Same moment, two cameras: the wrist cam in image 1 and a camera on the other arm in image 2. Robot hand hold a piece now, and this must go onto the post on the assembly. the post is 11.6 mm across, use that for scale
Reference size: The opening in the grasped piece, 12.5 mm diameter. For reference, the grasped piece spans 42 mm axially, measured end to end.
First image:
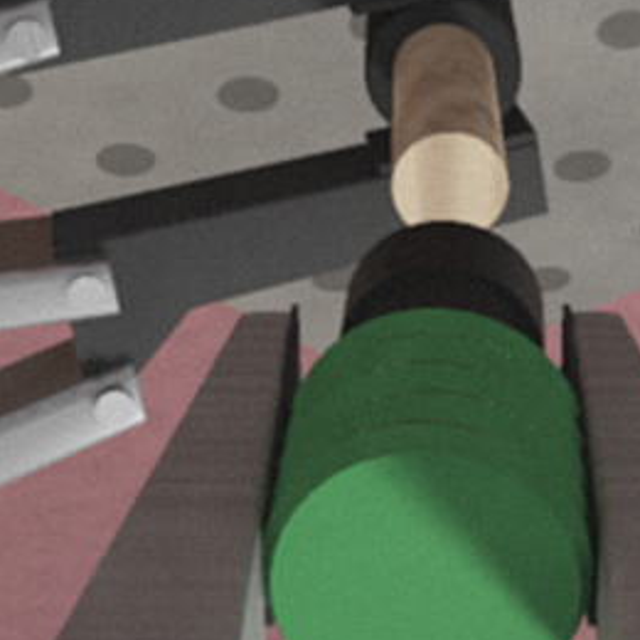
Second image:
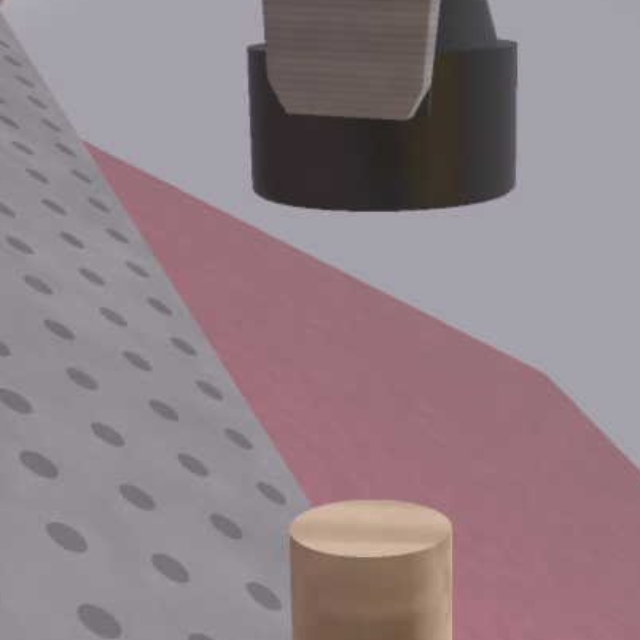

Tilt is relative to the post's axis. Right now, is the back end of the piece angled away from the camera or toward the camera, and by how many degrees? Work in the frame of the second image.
Toward the camera, 3 degrees
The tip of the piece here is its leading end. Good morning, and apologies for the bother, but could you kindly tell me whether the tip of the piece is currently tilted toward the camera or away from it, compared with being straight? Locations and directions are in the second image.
Away
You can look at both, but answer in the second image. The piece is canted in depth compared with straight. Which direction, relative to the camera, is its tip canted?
Away from the camera
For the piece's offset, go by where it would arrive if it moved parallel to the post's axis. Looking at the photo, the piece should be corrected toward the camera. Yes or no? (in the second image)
No
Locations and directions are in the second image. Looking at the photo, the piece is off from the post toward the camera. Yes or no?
Yes
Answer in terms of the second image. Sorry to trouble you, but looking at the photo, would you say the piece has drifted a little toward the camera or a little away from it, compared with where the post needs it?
toward
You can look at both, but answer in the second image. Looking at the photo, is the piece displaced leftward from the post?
No
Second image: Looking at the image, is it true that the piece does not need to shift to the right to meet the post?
Yes
